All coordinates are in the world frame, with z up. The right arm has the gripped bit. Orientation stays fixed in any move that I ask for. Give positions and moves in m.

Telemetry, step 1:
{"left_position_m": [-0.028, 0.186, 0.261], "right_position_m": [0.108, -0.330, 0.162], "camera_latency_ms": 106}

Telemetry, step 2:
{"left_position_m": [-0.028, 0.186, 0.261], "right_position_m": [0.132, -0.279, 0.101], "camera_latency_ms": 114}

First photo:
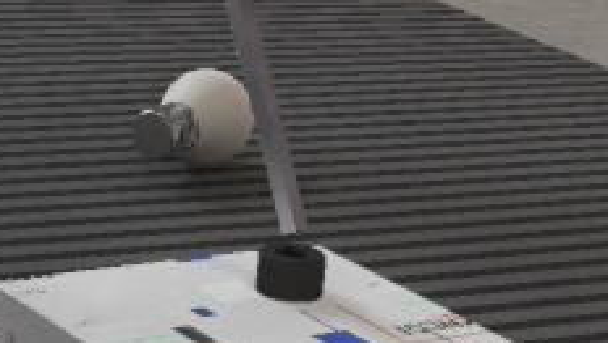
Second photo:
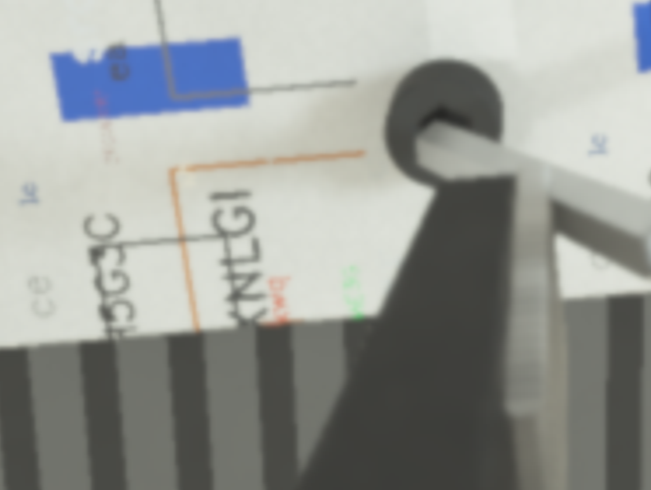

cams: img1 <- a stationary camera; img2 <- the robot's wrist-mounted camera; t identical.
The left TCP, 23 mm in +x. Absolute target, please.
[-0.005, 0.186, 0.261]
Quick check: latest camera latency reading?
114 ms
